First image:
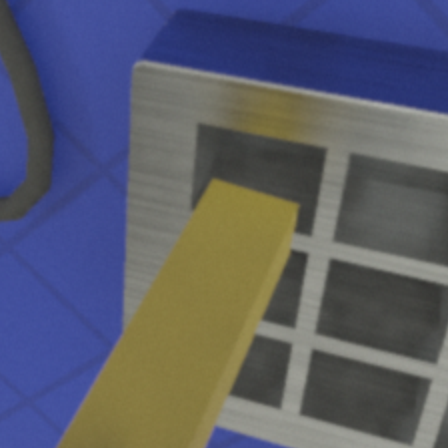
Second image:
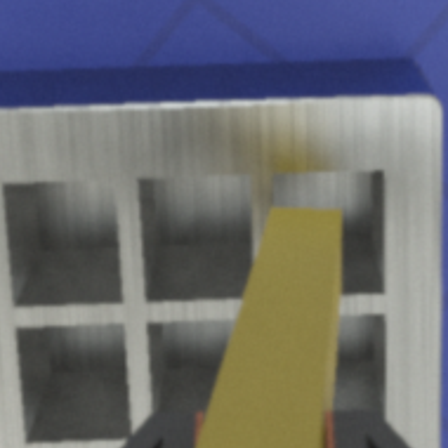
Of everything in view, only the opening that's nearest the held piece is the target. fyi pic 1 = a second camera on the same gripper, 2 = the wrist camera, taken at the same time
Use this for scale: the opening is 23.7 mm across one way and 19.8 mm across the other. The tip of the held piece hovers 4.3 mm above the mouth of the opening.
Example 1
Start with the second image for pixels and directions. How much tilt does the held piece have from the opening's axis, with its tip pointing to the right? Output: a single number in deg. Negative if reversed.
5
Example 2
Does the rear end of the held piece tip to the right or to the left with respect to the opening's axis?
left
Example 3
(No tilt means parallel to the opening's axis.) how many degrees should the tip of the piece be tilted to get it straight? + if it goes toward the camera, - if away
+6°
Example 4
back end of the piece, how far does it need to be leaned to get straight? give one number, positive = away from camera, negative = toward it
+6°
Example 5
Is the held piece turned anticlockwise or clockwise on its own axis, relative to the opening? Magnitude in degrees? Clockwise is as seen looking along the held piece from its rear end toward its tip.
2° clockwise
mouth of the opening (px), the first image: [255, 180]
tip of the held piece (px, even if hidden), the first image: [253, 213]
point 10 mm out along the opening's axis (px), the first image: [243, 210]
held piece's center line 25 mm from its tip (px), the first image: [205, 307]
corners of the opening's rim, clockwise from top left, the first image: [197, 122], [327, 147], [312, 237], [190, 209]
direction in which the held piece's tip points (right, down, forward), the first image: [0.42, -0.56, 0.72]
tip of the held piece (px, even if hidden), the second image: [306, 251]
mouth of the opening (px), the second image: [329, 234]
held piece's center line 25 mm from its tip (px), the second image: [295, 309]
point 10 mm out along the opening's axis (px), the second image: [333, 260]
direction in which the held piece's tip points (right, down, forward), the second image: [0.08, -0.12, 0.99]
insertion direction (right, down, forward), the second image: [-0.02, -0.21, 0.98]
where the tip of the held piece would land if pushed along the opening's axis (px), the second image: [305, 240]
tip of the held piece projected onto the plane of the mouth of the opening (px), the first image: [257, 200]
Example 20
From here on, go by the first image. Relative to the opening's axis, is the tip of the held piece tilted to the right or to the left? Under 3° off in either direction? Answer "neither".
right
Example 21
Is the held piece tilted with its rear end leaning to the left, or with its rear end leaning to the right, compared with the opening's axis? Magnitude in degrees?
4° left
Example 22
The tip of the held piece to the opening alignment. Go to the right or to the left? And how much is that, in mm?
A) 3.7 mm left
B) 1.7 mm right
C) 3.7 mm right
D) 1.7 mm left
D
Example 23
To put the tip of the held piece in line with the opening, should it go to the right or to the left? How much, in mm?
1.7 mm left
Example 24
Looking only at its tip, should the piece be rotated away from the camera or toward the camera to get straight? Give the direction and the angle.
Away from the camera, 7°
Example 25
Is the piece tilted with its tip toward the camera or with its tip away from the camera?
It's tilted 7° with its tip toward the camera.
